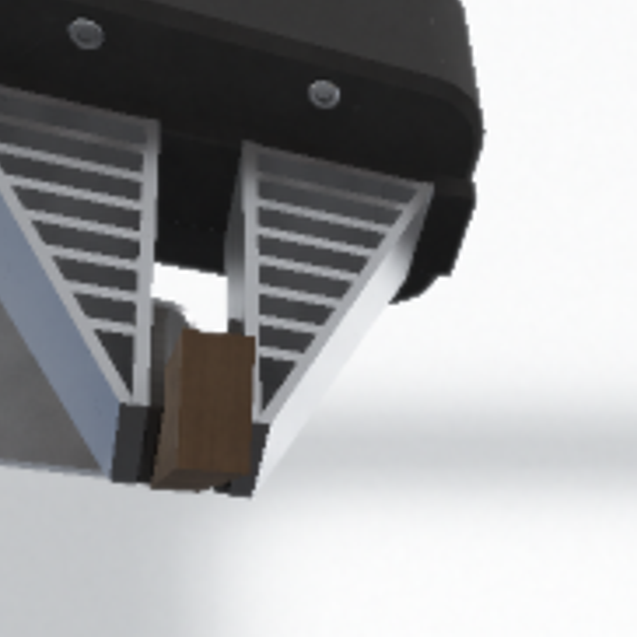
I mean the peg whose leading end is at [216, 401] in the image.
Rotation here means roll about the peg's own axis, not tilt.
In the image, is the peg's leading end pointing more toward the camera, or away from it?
Toward
